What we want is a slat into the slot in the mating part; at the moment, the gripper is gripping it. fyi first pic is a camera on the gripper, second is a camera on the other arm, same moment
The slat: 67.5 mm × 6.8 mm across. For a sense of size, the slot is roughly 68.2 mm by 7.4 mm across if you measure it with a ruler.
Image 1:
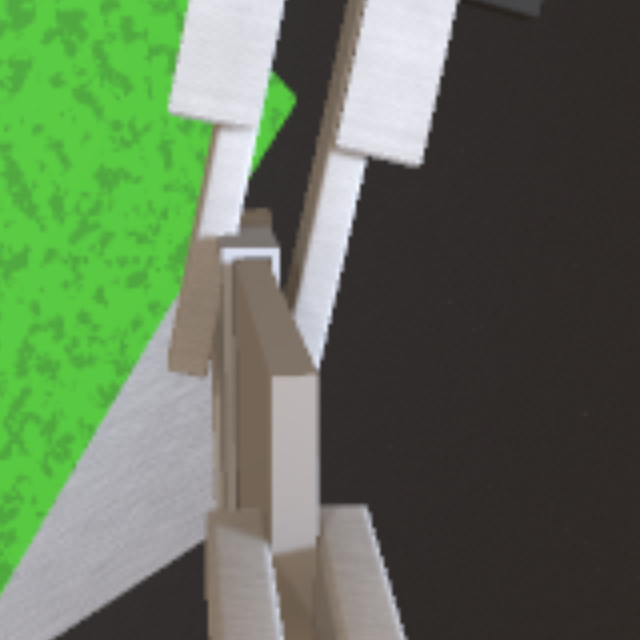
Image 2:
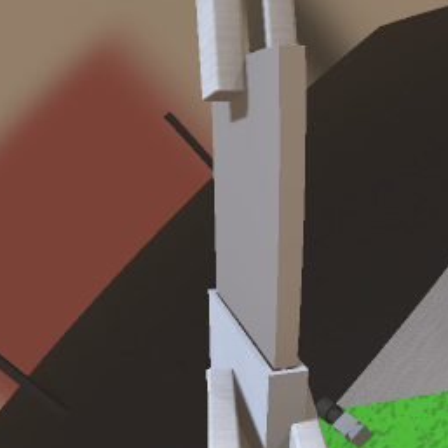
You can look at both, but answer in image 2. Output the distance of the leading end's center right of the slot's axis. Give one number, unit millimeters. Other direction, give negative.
0

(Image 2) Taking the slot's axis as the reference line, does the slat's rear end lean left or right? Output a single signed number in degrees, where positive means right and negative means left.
0

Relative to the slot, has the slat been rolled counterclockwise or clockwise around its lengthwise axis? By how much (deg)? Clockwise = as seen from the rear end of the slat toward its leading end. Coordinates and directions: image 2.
0°
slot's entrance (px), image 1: [253, 413]
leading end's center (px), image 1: [253, 414]
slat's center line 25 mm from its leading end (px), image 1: [262, 453]
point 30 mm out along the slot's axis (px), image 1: [264, 462]
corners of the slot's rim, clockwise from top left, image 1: [233, 259], [269, 258], [271, 556], [238, 557]
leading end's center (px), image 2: [250, 322]
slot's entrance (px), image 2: [250, 322]
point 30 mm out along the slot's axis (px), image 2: [250, 236]
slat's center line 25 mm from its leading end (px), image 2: [250, 250]
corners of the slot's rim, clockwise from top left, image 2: [215, 291], [233, 289], [298, 367], [273, 370]
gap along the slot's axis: 0 mm
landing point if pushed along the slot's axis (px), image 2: [250, 322]
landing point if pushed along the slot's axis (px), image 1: [253, 413]
